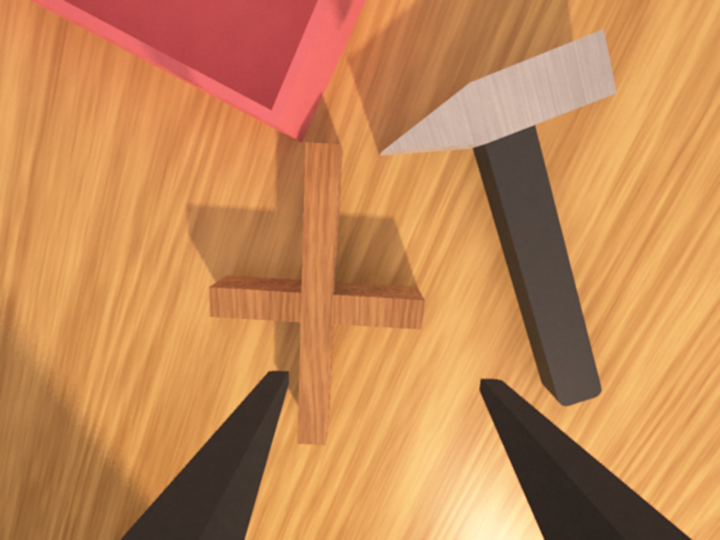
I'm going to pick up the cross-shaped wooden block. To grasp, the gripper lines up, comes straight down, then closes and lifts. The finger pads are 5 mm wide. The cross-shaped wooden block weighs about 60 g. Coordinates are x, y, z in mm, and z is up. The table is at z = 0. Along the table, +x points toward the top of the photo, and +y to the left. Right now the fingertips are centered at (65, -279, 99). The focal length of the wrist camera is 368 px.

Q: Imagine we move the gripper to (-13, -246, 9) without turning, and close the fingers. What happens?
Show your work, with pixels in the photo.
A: Open fingertips: (267, 417) and (367, 421)
Their height above the table: 9 mm
Way in: clear.
The fingers overlap it by 16 mm from their tips.
Width at the pads: 15 mm
Once gripped, the pads press on it head-on.
Weight: about 60 g
Center of mass: (319, 301), 76 mm horizontally from the middle of where it's gripped
The pads can hold that.
Answer: It's held firmly, and lifts cleanly.

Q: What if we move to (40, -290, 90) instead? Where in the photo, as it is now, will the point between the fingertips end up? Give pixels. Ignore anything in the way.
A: (412, 429)

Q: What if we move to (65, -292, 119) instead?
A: (438, 421)
